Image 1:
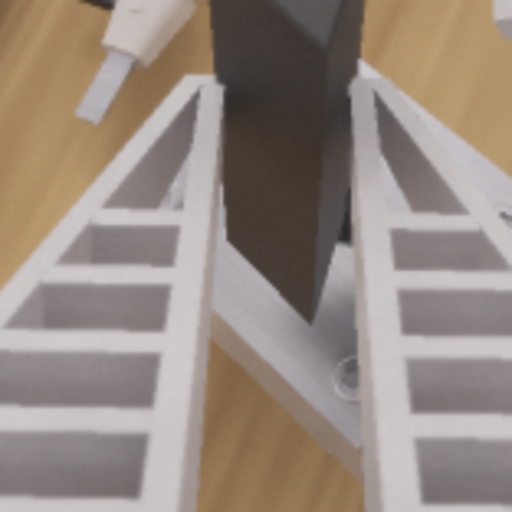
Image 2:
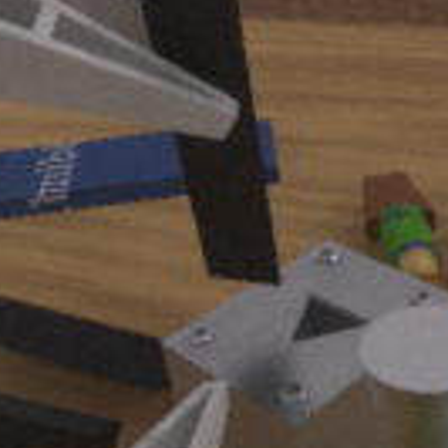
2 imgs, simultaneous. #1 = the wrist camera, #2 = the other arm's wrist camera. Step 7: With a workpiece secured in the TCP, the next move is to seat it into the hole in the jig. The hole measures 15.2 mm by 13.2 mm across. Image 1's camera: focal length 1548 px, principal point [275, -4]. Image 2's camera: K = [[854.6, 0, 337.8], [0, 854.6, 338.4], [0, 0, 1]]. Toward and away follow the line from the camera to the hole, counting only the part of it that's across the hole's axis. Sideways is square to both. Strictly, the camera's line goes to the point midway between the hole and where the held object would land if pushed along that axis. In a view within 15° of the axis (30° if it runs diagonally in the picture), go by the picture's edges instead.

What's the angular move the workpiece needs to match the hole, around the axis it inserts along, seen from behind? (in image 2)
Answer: 31 degrees counterclockwise

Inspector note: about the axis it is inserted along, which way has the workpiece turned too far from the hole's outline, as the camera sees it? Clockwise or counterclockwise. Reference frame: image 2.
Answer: clockwise

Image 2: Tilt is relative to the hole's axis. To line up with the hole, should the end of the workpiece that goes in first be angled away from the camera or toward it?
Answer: toward

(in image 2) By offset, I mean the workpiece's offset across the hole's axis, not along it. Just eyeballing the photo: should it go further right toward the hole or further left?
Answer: It should go further right.

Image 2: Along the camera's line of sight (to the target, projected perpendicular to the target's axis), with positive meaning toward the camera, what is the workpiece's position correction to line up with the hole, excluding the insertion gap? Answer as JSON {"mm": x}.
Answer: {"mm": 2.9}
